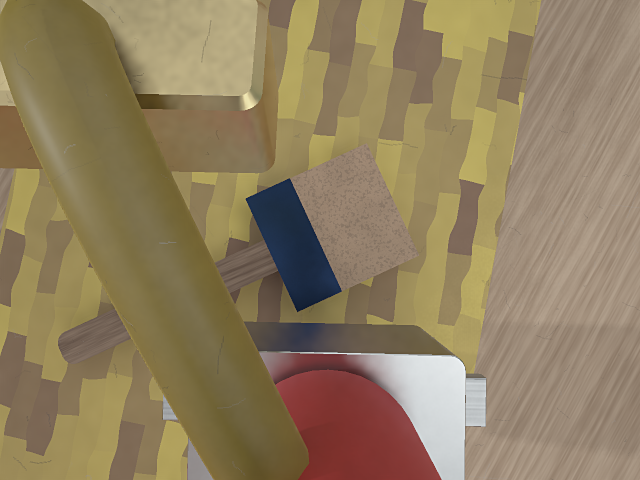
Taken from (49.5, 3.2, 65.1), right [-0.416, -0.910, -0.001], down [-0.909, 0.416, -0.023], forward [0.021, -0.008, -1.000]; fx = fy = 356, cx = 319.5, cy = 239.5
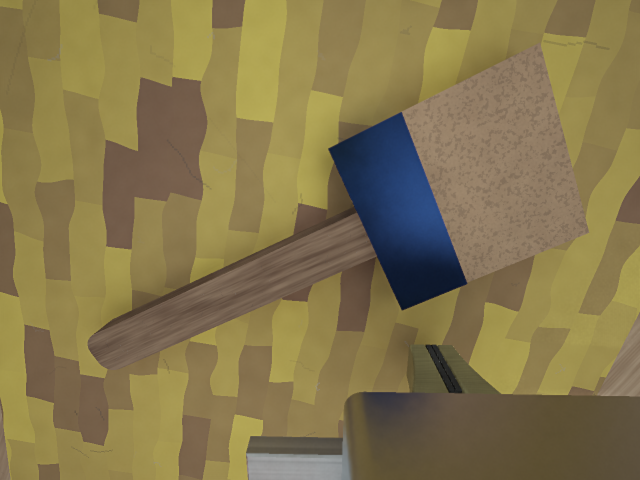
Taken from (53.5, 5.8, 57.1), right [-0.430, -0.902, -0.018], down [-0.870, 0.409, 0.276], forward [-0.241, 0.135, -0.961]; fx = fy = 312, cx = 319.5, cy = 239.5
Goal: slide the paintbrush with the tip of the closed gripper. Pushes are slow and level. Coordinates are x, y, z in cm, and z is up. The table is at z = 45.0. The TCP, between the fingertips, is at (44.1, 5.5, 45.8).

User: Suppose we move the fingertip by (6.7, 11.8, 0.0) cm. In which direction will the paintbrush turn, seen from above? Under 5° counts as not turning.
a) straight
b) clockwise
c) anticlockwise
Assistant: b

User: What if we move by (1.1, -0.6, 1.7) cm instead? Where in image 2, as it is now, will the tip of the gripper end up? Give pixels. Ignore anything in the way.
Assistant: (449, 360)
